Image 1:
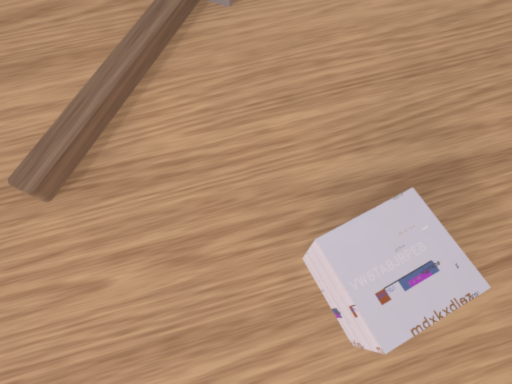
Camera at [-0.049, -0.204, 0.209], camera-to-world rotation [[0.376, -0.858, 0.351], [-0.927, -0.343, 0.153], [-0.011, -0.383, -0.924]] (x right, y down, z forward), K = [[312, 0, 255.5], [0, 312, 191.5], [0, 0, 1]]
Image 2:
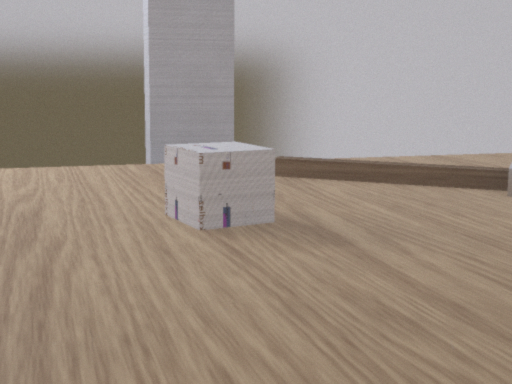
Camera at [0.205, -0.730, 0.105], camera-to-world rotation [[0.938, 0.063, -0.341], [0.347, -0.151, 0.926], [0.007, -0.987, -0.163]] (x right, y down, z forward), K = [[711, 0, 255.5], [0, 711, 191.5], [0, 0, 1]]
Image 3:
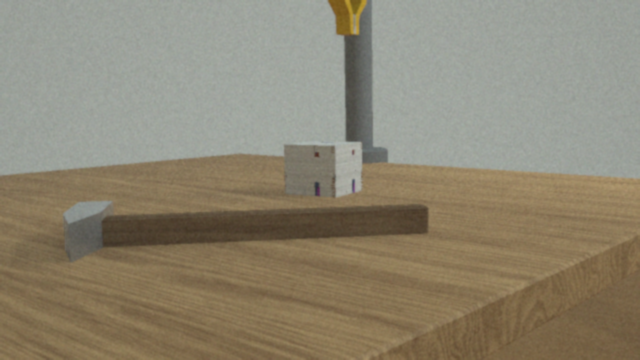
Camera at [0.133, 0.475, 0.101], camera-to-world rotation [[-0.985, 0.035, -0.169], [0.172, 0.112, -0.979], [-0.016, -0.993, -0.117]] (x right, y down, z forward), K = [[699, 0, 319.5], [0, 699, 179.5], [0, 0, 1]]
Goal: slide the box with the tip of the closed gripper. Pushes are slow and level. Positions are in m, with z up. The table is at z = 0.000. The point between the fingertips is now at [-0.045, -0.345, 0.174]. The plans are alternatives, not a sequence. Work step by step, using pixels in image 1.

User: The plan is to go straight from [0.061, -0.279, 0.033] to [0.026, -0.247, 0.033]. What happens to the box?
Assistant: Center of mass: [381, 270]
Path: [441, 189] to [376, 222]
Looking along the push, its line passes 0.024 m right of the center of mass.
Pushing on the right turns it counterclockwise.
Answer: It slides, and turns counterclockwise by about 20° (seen from above).

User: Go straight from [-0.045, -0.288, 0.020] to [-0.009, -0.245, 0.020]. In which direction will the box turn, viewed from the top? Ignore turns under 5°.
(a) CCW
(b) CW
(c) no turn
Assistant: Center of mass: [381, 270]
Path: [411, 377] to [351, 280]
Looking along the push, its line passes 0.016 m left of the center of mass.
Pushing on the left turns it clockwise.
Answer: b
